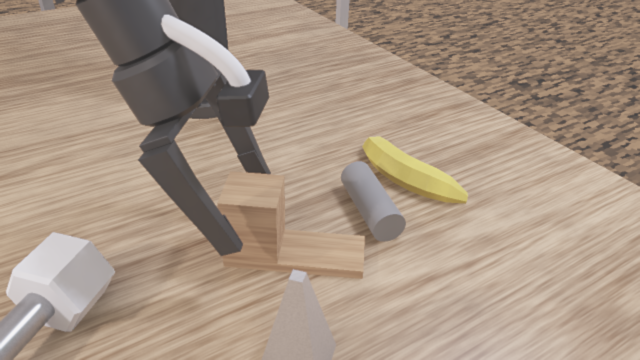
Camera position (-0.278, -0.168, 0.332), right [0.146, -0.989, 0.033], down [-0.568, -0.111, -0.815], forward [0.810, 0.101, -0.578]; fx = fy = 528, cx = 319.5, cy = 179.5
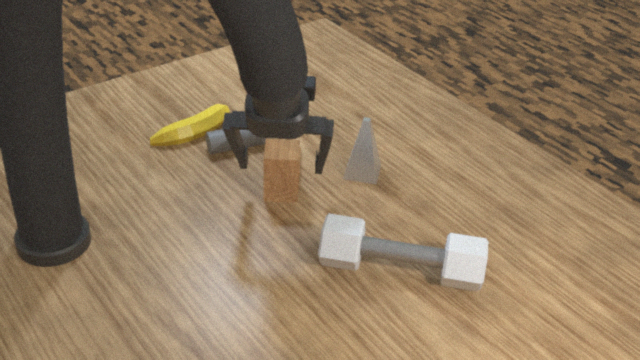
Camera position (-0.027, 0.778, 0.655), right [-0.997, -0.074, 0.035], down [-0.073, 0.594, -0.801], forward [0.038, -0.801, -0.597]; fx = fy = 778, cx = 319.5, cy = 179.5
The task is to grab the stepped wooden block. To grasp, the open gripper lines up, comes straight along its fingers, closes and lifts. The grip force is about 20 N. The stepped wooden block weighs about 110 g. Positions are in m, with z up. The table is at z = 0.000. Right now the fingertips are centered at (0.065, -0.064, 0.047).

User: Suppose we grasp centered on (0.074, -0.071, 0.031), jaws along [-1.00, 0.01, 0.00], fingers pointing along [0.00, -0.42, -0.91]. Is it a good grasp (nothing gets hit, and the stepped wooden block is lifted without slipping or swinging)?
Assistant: Yes.
